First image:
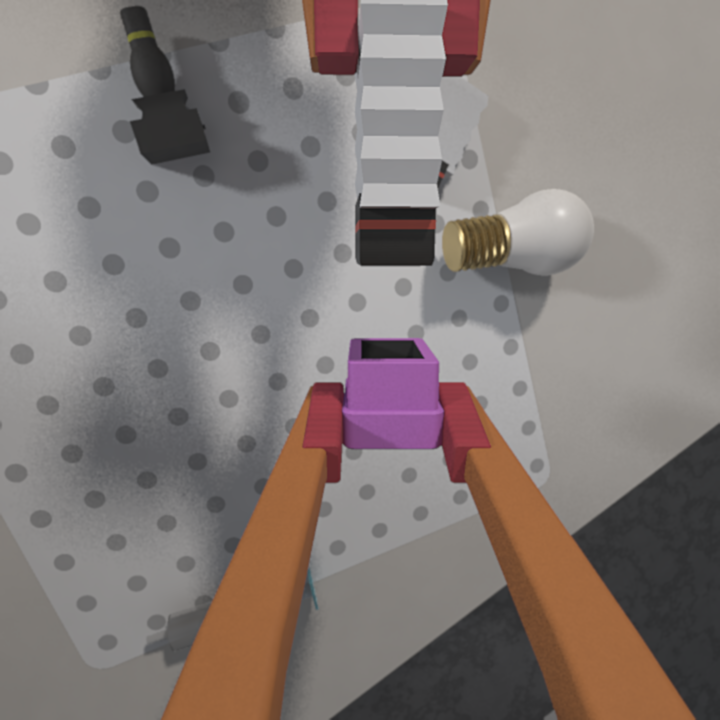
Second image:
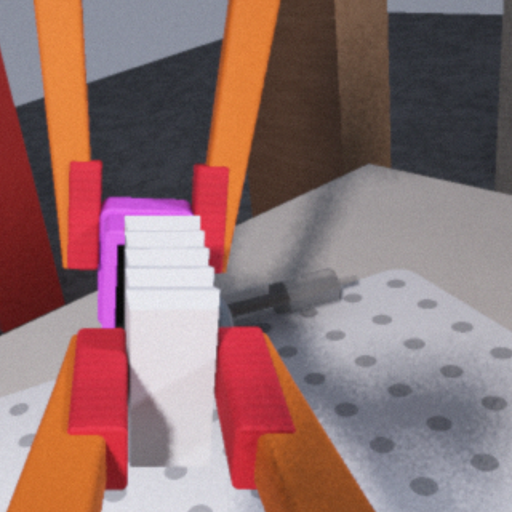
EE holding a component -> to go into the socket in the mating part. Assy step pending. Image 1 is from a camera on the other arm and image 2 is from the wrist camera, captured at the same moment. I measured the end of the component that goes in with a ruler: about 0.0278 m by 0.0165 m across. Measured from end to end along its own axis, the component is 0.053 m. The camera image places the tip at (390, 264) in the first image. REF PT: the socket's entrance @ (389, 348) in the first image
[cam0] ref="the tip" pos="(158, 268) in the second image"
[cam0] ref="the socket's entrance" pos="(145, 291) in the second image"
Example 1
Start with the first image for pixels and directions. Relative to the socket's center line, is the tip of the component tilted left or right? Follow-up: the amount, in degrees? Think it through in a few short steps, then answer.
Tip at (390, 264)
50 mm back along its center line: (393, 36)
If it were straight, that would be at (393, 36)
The difference has a component of 0.0 px right
At about 4.48 px/mm, that's 0.0 / 4.48 = 0.0 mm
Its rear end leans asin(0.0 / 50) = 0° that way
Answer: 0°
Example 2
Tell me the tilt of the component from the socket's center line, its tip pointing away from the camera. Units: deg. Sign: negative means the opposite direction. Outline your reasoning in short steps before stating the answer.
Tip at (390, 264)
50 mm back along its center line: (393, 36)
If it were straight, that would be at (393, 36)
The difference has a component of 0.0 px farther from the camera
At about 1.97 px/mm, that's 0.0 / 1.97 = 0.0 mm
Its rear end leans asin(0.0 / 50) = 0° that way
Answer: 0
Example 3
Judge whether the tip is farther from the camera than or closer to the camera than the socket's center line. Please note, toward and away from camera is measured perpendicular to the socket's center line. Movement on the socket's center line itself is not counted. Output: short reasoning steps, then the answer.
The first image: tip at (390, 264), socket at (389, 348)
The second image: tip at (158, 268), socket at (145, 291)
Let g be the gap along the axis, d the offset away from the first image's camera, and s the offset to the right in the first image
s ≈ -0.2 mm
In the first image it looks 20.7 mm out along the axis: 0.98 g + 0.2 d = 20.7
In the second image it looks -5.2 mm out along the axis: 0.45 g + 0.88 d - 0.16 s = -5.2
Solving: g = 24.9 mm, d = -18.7 mm
Answer: Closer
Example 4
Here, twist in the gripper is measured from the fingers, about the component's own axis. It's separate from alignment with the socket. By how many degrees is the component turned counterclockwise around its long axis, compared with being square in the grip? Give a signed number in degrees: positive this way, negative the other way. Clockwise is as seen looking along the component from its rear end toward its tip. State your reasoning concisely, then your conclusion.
Across its tip, its midline runs from (358, 264) to (421, 264)
Square in the fingers, that would run from (358, 264) to (421, 264)
So it's rolled about 0°
Answer: 0
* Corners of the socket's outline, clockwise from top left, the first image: (360, 339), (413, 339), (425, 359), (361, 359)
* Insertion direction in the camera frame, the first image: [0.00, 0.98, 0.22]
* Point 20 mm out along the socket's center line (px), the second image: (148, 326)
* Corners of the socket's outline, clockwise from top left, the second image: (117, 243), (179, 246), (172, 336), (113, 334)
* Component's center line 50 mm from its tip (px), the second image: (171, 384)
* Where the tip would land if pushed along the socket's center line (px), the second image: (154, 230)
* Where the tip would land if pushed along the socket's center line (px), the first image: (389, 362)
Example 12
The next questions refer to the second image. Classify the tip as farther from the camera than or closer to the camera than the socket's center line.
Closer
